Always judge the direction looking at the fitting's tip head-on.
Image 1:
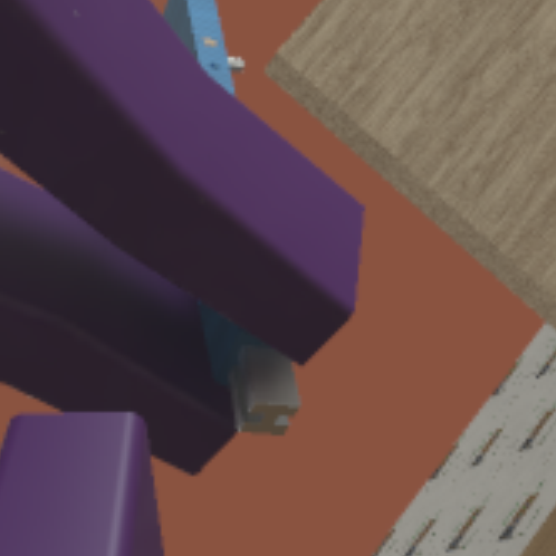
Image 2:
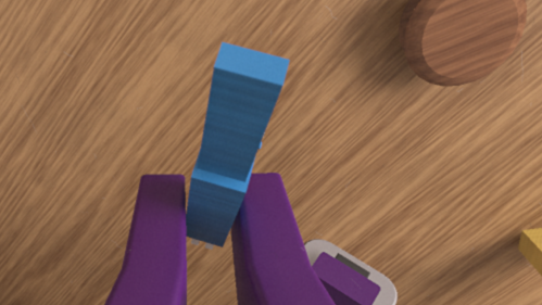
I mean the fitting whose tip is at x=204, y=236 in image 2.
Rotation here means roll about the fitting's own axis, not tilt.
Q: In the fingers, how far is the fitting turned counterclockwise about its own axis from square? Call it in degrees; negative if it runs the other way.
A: 17

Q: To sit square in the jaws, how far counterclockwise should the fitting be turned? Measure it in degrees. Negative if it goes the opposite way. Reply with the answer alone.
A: -17
